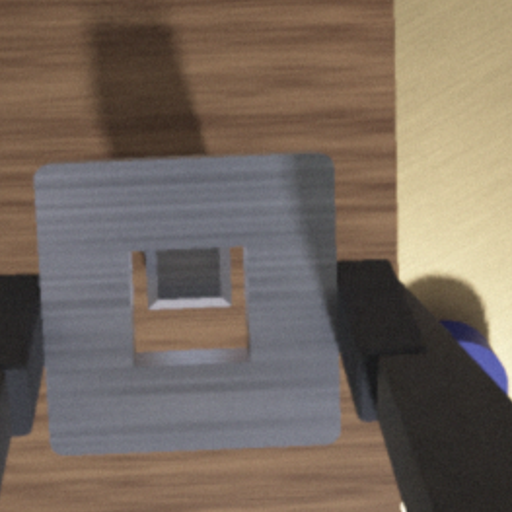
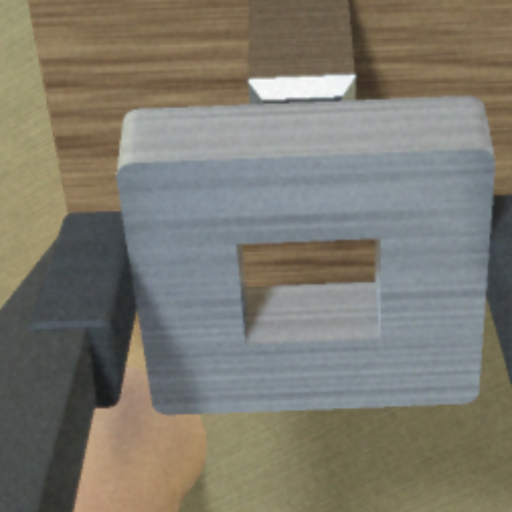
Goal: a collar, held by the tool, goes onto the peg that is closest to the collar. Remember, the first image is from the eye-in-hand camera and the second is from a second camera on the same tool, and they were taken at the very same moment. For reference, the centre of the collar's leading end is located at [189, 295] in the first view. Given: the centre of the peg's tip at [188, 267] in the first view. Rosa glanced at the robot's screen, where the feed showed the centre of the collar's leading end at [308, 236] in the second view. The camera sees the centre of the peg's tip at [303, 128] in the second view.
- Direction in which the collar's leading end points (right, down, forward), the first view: [-0.01, -0.14, 0.99]
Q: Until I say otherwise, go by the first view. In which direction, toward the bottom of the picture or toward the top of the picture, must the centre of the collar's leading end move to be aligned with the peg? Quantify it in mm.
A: Up, 0.8 mm
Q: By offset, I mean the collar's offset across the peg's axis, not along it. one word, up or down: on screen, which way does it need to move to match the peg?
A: up
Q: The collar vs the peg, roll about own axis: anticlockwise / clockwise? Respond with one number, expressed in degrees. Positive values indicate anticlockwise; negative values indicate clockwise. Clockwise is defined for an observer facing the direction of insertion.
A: 0.0
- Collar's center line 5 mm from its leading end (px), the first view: [189, 301]
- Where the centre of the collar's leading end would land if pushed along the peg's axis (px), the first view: [187, 272]
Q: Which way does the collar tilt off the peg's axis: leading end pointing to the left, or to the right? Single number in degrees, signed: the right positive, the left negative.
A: -0.1
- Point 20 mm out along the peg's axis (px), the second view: [307, 238]
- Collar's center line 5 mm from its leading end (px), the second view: [309, 267]
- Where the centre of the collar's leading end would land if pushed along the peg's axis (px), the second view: [304, 123]
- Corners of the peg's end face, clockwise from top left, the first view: [155, 237], [218, 235], [221, 297], [158, 300]
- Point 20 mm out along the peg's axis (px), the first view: [189, 288]
